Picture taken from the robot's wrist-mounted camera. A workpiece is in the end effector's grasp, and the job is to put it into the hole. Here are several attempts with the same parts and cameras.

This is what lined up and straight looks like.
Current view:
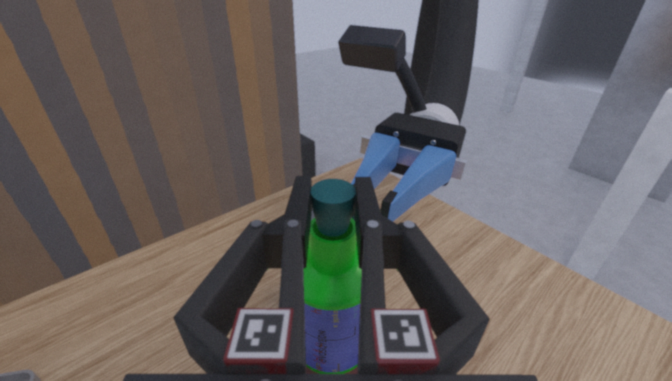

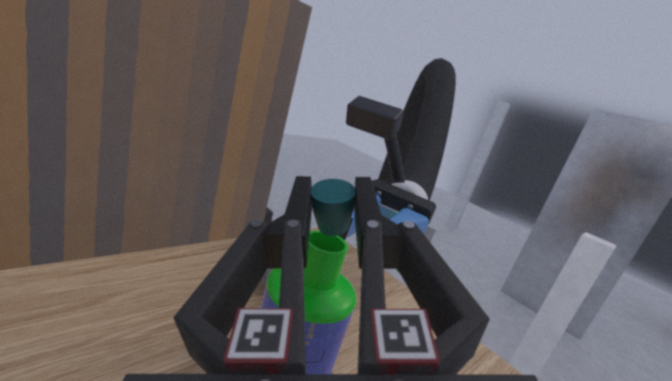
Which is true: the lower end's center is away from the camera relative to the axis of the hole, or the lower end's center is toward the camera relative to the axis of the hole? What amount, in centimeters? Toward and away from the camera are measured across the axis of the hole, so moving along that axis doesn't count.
Toward, 0.85 cm

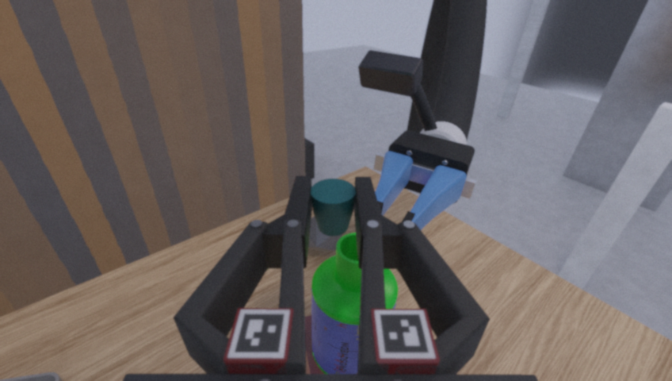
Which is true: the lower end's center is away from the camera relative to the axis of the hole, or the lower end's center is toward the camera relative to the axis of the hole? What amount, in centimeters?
Toward, 0.57 cm

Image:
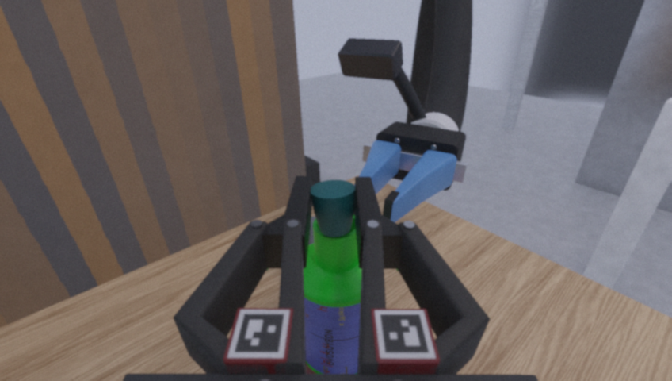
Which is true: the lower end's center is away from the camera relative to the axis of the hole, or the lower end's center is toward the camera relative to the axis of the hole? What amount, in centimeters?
Toward, 0.68 cm

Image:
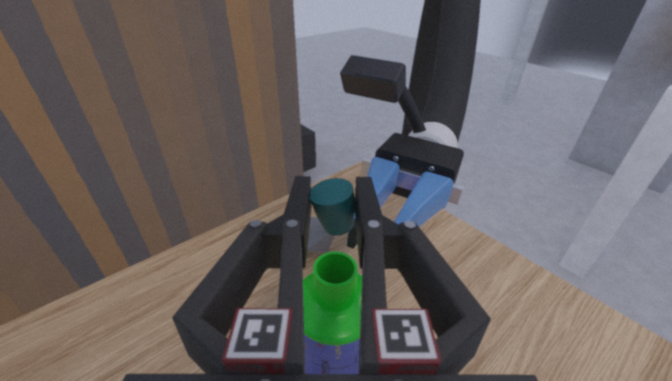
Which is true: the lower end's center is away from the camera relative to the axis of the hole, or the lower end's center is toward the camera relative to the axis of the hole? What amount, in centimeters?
Away, 0.60 cm

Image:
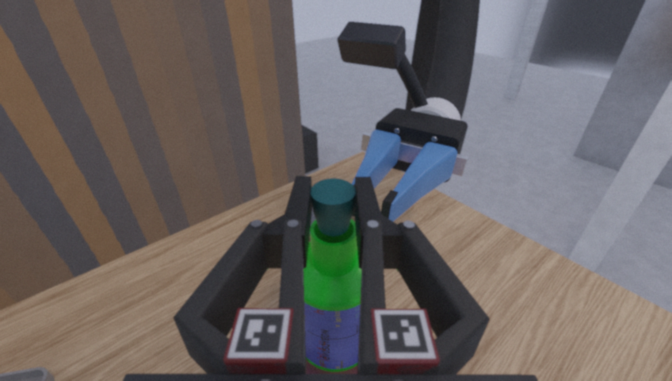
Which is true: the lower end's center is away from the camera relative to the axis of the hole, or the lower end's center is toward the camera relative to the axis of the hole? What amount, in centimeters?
0.00 cm

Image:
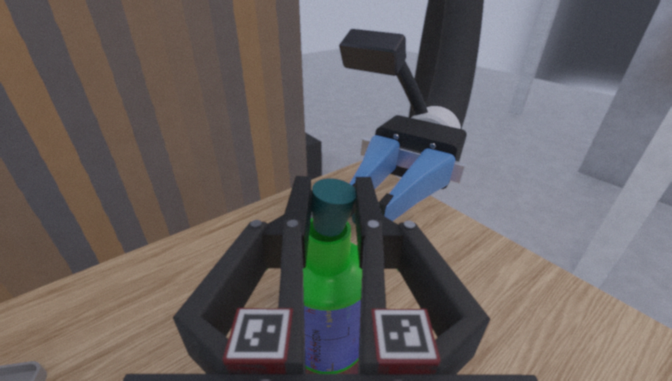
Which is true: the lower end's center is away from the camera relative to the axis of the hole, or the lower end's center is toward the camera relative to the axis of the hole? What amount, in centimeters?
Toward, 0.20 cm

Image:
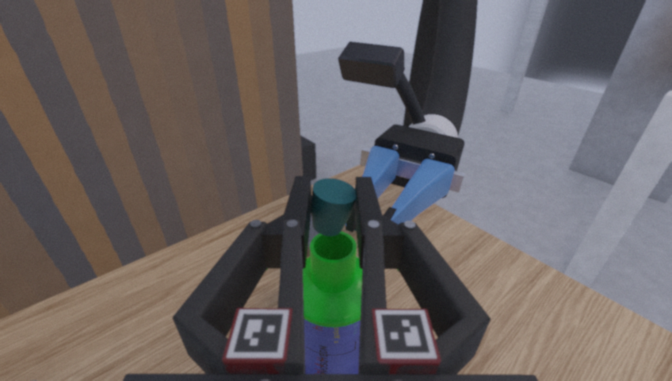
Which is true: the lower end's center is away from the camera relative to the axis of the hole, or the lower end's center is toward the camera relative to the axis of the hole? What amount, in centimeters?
Away, 0.21 cm
